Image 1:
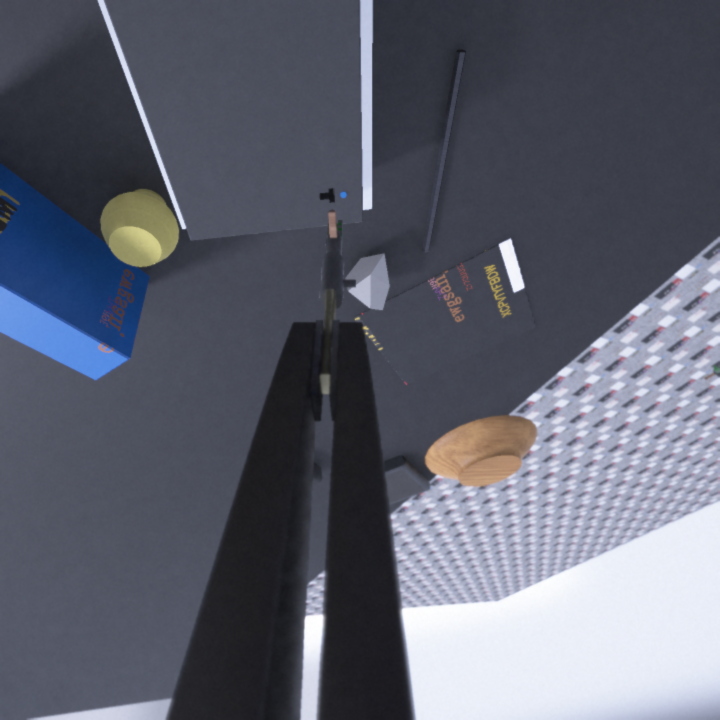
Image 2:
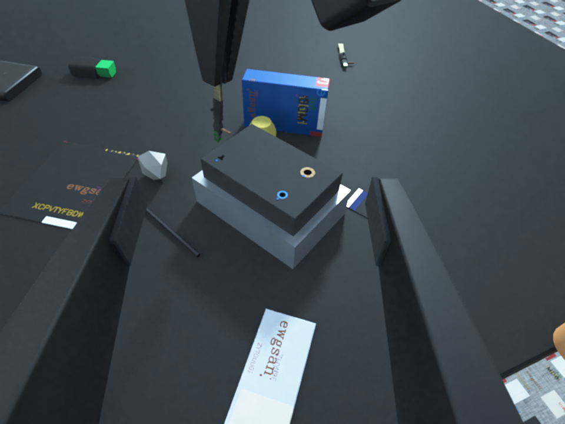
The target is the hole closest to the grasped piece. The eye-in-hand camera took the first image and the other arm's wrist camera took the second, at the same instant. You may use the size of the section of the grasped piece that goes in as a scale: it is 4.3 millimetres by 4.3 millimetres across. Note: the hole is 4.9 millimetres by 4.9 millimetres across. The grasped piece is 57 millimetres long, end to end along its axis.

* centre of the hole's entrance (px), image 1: (327, 195)
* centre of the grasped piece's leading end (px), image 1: (335, 225)
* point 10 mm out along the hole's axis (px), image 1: (331, 212)
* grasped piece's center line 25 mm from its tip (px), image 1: (332, 282)
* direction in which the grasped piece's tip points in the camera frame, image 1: [0.00, -0.79, 0.62]
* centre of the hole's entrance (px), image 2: (221, 157)
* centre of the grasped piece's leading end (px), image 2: (218, 140)
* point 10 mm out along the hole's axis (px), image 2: (220, 147)
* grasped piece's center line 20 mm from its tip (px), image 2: (218, 114)
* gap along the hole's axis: 16 mm
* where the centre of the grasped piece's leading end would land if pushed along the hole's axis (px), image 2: (220, 157)
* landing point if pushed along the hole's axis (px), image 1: (328, 198)
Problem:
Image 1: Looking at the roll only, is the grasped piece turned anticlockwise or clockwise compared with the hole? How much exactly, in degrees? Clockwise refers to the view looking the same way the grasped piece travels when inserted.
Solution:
1° clockwise
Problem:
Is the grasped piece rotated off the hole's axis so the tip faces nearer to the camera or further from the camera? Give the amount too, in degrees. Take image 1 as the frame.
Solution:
1° nearer
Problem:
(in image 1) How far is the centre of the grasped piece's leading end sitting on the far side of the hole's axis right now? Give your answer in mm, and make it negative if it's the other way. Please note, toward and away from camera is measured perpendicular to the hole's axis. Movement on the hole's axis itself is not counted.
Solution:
1
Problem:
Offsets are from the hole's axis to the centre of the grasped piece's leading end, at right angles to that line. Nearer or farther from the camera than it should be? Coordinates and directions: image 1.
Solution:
farther
